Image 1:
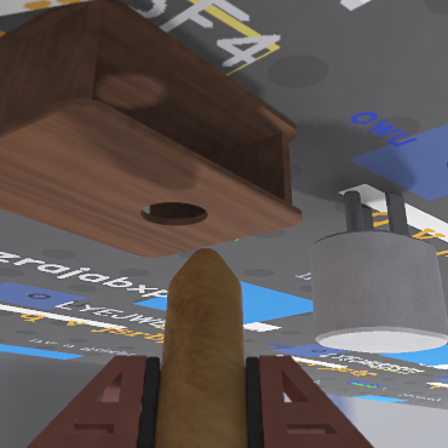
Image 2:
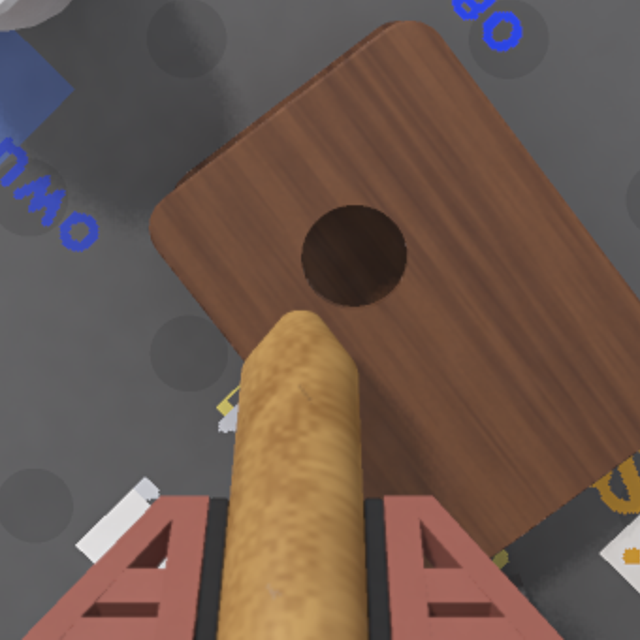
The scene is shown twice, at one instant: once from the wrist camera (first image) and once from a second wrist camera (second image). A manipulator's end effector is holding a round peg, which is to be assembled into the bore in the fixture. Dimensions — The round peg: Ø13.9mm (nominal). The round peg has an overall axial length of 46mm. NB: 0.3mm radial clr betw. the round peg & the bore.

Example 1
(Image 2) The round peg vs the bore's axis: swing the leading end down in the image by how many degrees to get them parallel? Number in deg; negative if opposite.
+28
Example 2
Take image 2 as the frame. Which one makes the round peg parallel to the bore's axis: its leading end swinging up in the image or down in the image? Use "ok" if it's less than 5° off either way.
Down
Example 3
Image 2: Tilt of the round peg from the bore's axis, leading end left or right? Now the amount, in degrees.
0°
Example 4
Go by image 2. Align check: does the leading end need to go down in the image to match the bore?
No
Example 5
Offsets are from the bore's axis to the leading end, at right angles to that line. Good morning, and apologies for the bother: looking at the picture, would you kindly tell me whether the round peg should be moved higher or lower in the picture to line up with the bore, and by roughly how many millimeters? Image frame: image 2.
Higher, by 6 mm
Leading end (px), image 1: [206, 258]
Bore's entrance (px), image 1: [174, 214]
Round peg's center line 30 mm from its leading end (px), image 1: [202, 398]
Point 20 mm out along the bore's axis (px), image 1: [170, 310]
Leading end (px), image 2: [301, 327]
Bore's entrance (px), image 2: [354, 257]
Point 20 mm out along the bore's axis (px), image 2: [359, 297]
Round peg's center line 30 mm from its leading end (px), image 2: [295, 543]
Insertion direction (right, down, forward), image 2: [0.00, -0.07, 1.00]
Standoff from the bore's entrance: 11 mm
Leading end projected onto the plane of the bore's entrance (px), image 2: [302, 302]
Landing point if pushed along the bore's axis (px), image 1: [206, 204]
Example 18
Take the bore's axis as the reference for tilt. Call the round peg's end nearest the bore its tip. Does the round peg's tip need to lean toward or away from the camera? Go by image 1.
It needs to lean toward the camera.
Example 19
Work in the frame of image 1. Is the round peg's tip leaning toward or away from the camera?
It's leaning away from the camera.
